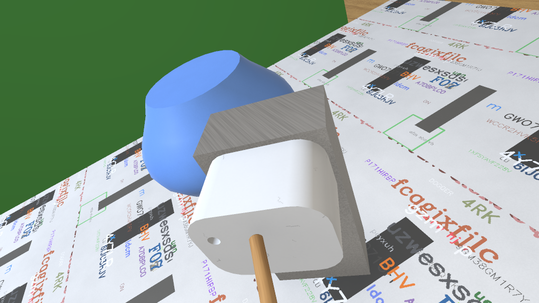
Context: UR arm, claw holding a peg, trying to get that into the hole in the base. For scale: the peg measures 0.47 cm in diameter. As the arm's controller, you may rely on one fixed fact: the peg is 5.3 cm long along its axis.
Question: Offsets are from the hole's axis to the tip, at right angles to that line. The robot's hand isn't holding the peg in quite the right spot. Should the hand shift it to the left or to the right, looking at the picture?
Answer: It should shift it to the left.

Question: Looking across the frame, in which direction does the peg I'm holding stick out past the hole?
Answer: To the right.

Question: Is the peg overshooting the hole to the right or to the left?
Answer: right

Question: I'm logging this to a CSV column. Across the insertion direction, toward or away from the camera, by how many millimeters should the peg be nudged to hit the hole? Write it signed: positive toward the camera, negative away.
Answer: -13

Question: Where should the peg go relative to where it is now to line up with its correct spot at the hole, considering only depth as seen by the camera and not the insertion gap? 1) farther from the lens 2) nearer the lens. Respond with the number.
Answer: 1

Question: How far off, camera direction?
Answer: 13 mm too close to the camera.

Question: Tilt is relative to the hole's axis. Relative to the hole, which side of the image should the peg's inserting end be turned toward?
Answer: Right

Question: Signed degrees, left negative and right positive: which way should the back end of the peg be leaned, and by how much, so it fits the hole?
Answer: -16.7°

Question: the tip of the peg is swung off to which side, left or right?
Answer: left

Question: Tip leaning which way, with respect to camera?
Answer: Away from the camera.
